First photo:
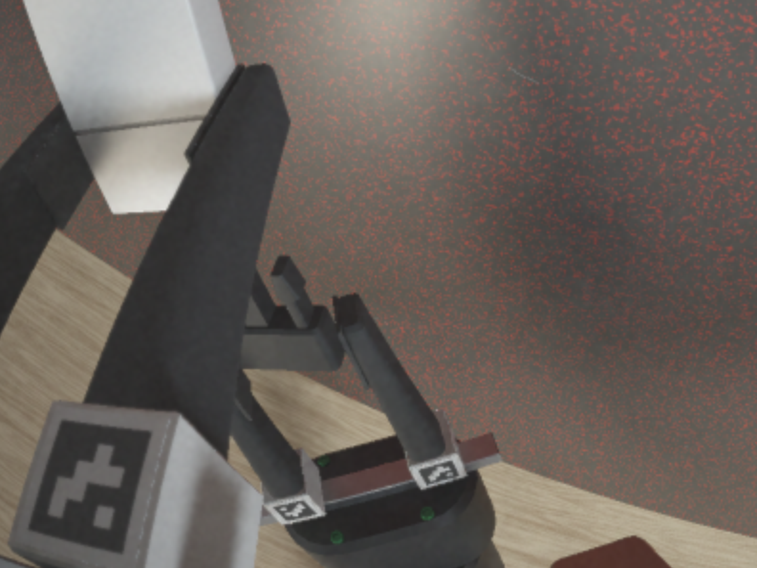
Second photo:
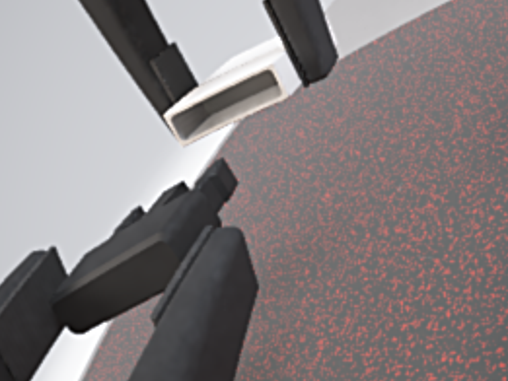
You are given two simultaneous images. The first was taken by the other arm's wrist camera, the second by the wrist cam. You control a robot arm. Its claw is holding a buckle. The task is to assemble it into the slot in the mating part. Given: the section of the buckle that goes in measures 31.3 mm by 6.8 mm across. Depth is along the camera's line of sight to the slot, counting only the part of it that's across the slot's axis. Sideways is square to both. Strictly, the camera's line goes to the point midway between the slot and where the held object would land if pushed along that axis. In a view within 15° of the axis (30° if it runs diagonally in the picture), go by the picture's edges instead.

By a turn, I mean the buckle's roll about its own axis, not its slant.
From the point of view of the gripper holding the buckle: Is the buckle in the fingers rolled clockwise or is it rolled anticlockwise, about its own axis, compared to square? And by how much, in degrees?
anticlockwise, 19°
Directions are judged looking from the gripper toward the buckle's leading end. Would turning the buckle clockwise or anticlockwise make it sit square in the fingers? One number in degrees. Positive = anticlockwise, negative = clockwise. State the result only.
-19
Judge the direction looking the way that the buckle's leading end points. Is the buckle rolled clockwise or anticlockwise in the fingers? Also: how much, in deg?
anticlockwise, 19°
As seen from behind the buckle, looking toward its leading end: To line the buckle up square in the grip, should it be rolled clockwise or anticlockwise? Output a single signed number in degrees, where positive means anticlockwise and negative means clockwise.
-19
